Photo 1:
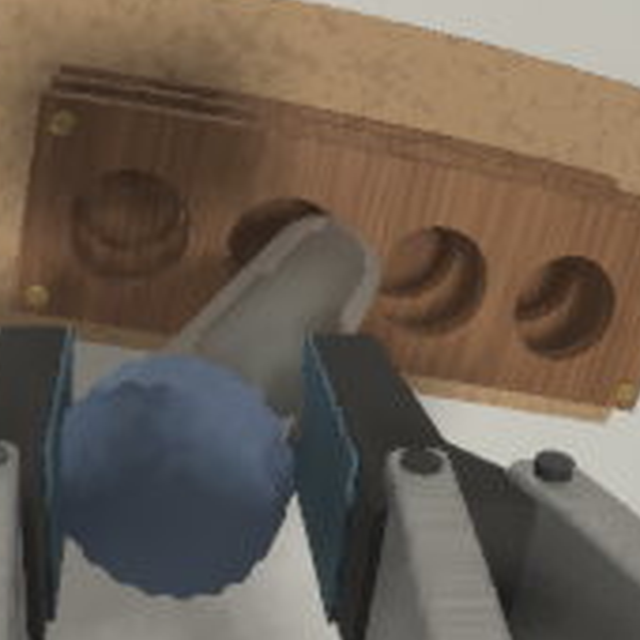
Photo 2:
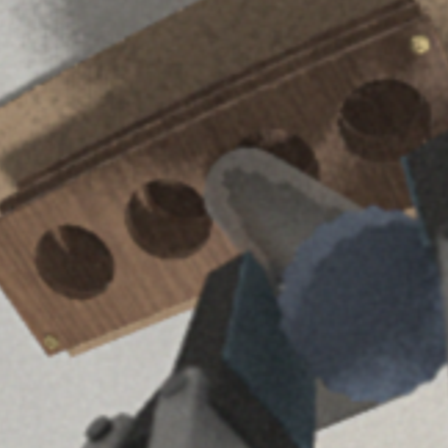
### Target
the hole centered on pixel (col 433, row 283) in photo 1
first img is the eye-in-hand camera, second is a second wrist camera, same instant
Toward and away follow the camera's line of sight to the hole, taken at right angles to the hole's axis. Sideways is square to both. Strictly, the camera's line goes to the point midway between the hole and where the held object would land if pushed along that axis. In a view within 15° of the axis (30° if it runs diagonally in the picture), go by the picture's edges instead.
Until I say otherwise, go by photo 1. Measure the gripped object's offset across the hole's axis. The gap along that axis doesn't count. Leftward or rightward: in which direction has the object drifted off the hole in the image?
Leftward
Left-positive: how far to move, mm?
-25.7 mm
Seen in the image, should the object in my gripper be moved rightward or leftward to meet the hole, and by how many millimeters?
Rightward, 25.7 mm
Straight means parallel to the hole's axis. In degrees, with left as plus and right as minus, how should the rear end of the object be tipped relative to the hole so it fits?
-21°
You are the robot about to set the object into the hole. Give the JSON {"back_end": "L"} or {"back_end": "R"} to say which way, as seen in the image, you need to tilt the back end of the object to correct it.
{"back_end": "R"}
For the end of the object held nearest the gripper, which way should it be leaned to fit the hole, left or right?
right
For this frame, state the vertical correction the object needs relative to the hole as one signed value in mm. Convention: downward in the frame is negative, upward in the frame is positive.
-4.3 mm
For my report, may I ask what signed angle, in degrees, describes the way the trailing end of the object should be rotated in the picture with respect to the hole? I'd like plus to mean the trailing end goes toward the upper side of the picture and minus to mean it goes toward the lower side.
-2°
